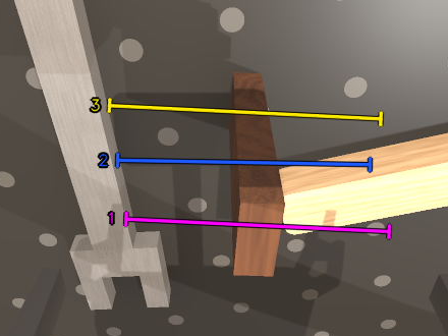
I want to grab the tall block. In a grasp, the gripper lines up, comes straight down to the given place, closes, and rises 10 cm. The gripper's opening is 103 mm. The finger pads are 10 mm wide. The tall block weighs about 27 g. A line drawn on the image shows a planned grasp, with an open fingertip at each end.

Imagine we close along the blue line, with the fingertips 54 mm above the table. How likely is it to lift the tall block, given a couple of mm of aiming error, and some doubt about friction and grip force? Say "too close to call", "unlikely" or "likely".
likely
